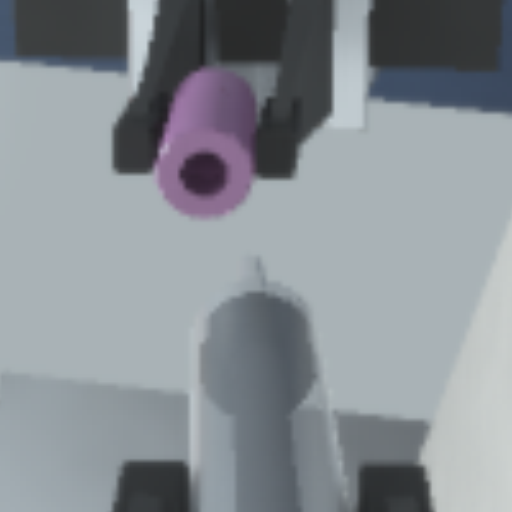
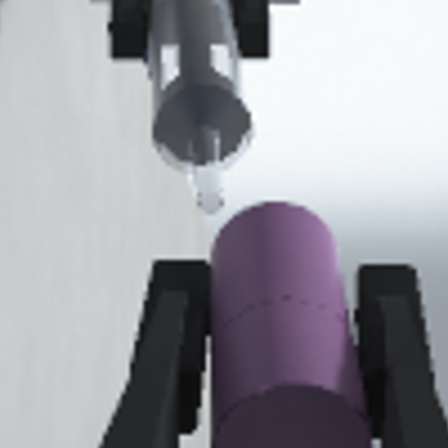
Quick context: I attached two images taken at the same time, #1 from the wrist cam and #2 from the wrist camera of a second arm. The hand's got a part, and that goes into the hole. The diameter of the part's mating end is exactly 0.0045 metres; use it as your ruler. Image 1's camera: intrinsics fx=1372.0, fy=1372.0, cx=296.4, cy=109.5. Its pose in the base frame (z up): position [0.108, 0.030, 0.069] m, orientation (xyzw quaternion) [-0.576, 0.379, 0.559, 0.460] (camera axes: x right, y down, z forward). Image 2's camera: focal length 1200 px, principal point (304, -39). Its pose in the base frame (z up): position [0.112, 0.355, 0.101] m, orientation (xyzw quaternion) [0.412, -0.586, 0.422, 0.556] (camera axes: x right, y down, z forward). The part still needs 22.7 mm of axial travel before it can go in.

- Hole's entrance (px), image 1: (204, 174)
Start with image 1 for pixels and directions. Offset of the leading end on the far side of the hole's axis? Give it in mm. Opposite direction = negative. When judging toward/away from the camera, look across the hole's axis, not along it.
5
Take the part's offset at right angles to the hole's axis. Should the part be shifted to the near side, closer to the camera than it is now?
Yes
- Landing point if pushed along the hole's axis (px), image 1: (253, 206)
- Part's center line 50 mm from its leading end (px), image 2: (195, 62)
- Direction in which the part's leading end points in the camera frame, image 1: [-0.06, -0.29, 0.96]
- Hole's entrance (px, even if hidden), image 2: (274, 256)
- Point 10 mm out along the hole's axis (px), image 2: (270, 214)
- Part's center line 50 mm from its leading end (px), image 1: (264, 452)
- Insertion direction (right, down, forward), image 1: [-0.01, -0.30, 0.95]
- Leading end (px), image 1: (249, 265)
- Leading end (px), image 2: (210, 203)
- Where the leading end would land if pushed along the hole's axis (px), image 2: (210, 295)
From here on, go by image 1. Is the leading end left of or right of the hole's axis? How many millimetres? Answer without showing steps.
Right, 8 mm
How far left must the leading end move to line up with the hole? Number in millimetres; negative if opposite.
8
